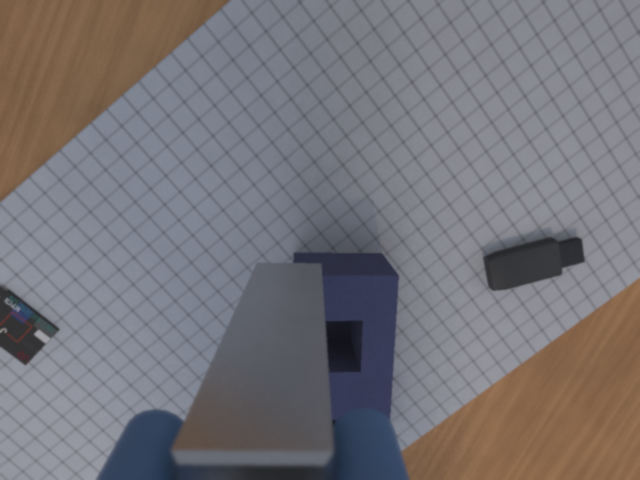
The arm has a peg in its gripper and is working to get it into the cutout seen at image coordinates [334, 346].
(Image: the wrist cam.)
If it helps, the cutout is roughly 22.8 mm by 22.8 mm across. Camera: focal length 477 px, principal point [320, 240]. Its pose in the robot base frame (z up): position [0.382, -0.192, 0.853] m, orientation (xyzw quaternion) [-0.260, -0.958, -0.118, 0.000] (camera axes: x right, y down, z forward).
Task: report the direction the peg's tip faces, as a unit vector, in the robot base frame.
[-0.03, 0.04, -1.00]
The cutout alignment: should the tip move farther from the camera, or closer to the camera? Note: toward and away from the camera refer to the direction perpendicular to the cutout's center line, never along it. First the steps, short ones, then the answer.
Tip at [289, 292], cutout at [334, 346]
Gap along the axis ≈ 21.8 mm
Pushed straight in, it lands at [289, 274]
Its miss has a component of 77.9 px closer to the camera
Scale that way ≈ 2.34 px/mm
Offset = 77.9 / 2.34 = 33.3 mm
Final answer: farther
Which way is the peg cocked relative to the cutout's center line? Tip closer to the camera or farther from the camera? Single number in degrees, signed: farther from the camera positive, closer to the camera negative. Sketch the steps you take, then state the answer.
If it were straight, the peg would be seen about 19° from end-on
It's seen about 18° from end-on
Its tail end leans 19 - 18 = 1° closer to the camera, so its tip points farther from the camera
Final answer: +1
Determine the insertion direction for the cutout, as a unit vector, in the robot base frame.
[0.00, 0.00, -1.00]
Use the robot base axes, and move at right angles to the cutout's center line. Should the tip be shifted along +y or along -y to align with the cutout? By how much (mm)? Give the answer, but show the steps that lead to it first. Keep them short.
Move right ≈ 14.3 mm, along [-0.92, 0.40, 0.00]
Move farther from the camera ≈ 33.3 mm, along [0.40, 0.92, 0.00]
y: 14.3 × 0.4 + 33.3 × 0.92 = 36.4 mm
Final answer: +y, 36.4 mm
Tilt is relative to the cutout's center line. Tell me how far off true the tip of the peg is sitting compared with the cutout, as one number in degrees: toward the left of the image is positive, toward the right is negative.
-3°
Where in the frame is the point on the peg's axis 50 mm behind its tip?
[279, 356]
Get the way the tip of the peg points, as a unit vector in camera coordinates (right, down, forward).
[-0.01, -0.21, 0.98]
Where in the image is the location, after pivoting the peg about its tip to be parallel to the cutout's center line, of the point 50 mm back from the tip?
[289, 360]
